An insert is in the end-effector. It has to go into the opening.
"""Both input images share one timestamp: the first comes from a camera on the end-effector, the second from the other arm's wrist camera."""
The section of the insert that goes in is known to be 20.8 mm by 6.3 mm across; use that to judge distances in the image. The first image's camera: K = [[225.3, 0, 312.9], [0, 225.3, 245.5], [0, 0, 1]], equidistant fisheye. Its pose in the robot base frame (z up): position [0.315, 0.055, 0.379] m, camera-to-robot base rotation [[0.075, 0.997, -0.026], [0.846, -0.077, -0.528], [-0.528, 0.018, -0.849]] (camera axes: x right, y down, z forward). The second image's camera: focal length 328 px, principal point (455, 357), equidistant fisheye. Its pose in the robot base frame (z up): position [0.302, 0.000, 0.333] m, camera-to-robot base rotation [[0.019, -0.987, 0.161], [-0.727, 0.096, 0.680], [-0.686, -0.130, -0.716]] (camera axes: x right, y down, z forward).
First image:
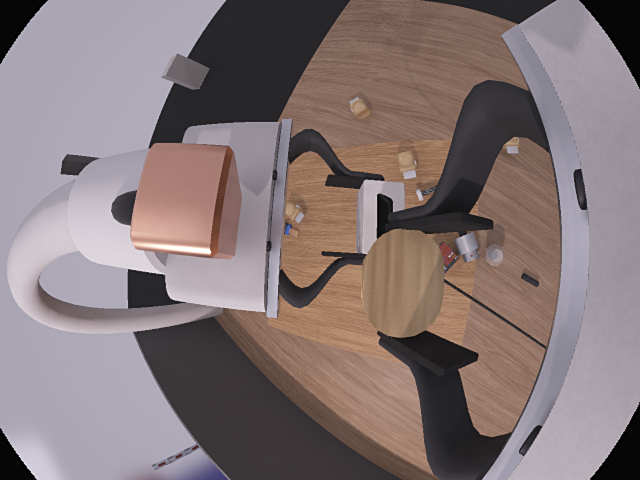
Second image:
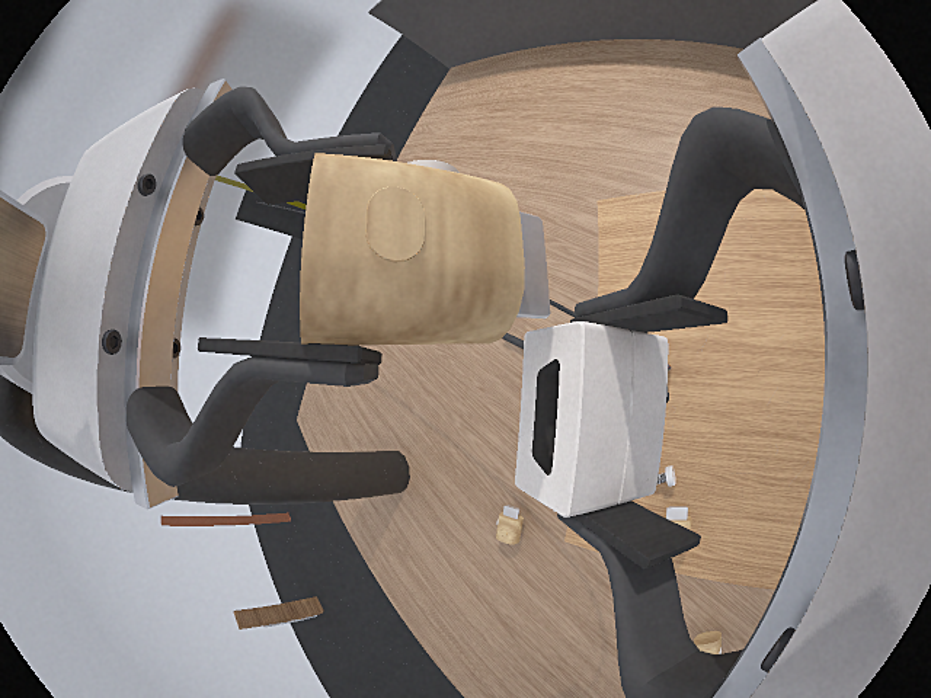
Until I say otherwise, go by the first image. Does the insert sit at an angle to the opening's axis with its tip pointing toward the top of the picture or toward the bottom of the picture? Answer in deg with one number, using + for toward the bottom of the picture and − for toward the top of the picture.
6

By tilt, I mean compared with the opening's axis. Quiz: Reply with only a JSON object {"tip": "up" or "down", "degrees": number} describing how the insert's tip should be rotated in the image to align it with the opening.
{"tip": "up", "degrees": 6}

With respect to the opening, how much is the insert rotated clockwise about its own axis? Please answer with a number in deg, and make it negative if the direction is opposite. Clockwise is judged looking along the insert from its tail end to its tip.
1

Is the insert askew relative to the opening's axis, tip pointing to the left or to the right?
Right

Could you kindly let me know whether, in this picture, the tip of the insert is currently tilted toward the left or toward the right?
The tip is tilted toward the right.

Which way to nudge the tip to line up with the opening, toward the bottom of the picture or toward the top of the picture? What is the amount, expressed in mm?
29 mm up

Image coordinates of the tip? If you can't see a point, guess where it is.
(384, 279)

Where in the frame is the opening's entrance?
(384, 216)

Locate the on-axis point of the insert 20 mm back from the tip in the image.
(391, 280)

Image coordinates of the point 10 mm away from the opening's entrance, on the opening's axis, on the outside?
(390, 213)

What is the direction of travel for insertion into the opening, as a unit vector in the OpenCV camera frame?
[0.06, 0.02, 1.00]

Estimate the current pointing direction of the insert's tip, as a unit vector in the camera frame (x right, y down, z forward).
[0.18, 0.12, 0.98]

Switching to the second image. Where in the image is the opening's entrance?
(545, 416)

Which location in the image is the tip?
(537, 269)

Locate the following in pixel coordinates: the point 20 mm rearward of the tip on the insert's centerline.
(444, 256)

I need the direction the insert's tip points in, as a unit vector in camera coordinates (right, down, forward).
[0.90, -0.03, 0.43]

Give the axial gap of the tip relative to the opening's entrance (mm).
3

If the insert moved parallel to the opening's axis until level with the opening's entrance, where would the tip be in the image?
(549, 271)

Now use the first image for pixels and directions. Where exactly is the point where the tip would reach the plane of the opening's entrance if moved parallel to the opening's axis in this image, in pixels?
(383, 278)

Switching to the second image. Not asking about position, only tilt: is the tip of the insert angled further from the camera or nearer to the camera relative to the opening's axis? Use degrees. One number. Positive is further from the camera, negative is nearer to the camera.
8

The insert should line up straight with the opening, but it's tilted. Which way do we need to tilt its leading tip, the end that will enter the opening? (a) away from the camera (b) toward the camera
b

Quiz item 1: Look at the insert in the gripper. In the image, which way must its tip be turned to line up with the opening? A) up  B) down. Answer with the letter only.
B

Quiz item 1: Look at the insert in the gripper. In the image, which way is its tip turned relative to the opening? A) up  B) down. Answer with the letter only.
A
